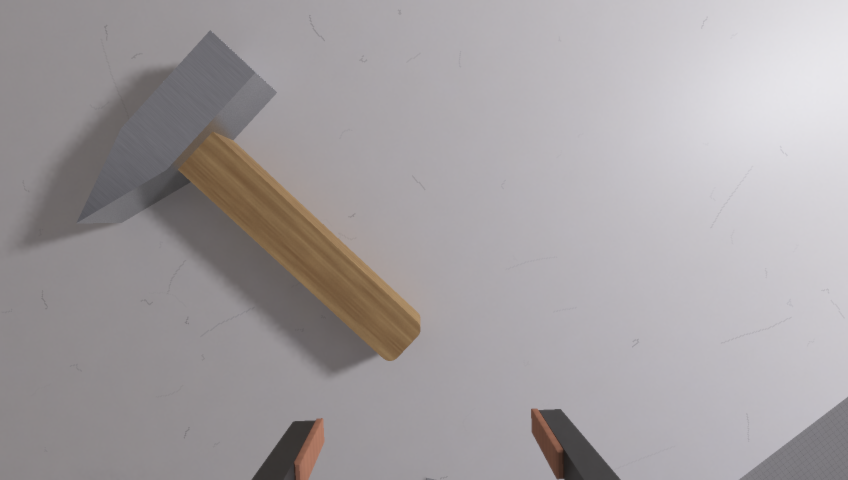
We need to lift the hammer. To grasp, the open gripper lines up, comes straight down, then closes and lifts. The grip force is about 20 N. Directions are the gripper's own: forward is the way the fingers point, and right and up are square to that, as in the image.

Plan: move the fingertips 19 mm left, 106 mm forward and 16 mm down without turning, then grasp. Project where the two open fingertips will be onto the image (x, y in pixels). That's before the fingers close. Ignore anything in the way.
[336, 360] and [445, 356]

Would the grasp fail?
Yes

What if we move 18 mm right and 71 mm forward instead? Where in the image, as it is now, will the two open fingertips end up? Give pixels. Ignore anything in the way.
[398, 349] and [527, 343]

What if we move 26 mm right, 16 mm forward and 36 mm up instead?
[408, 296] and [591, 288]

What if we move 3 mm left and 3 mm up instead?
[314, 419] and [521, 410]

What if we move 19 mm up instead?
[320, 366] and [529, 357]

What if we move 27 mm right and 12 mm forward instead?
[415, 404] and [602, 396]

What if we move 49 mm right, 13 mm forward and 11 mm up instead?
[478, 370] and [663, 361]
